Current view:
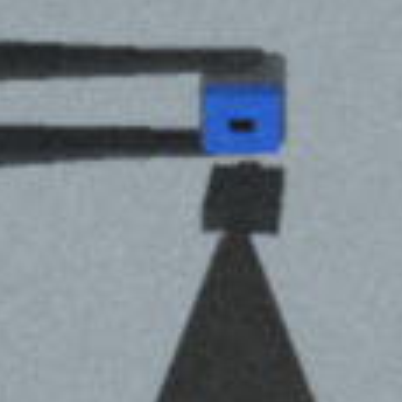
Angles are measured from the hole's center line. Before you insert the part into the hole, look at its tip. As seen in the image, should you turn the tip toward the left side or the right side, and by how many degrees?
The left side, 3 degrees

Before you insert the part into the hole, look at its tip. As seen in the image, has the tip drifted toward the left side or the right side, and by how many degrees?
The right side, 3 degrees

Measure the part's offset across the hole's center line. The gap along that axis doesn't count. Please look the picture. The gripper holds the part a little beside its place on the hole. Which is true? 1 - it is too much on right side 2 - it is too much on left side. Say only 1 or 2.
1
